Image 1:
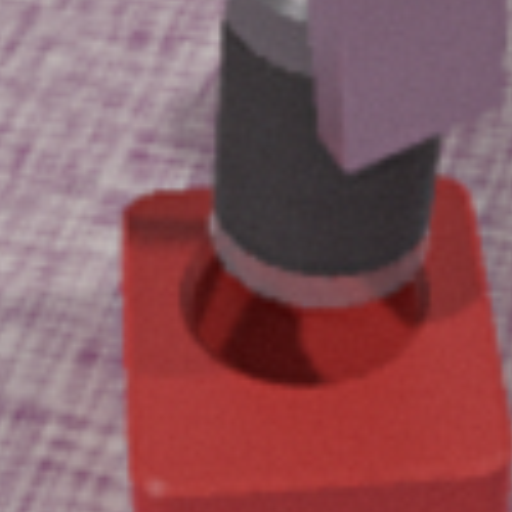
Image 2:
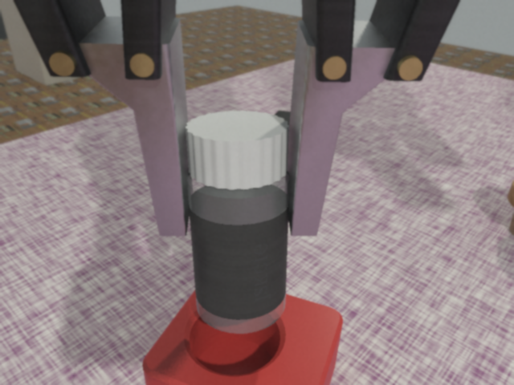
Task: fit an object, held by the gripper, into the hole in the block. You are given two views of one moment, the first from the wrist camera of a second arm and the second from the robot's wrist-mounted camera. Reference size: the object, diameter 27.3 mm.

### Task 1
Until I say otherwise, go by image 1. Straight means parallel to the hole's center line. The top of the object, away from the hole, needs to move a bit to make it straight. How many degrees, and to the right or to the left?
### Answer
4° to the left
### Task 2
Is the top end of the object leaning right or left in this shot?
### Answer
Right.
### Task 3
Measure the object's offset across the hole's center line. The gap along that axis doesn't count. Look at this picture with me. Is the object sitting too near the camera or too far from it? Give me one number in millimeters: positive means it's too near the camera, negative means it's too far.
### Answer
+1.2 mm
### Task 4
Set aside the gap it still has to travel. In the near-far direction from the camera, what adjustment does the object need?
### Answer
Move it farther from the camera.
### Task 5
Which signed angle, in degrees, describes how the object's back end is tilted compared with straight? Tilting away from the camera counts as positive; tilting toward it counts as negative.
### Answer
+4°
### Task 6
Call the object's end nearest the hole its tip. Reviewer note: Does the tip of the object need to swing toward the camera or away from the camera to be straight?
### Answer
The tip needs to swing 4° away from the camera.
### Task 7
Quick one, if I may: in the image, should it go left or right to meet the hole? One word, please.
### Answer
left
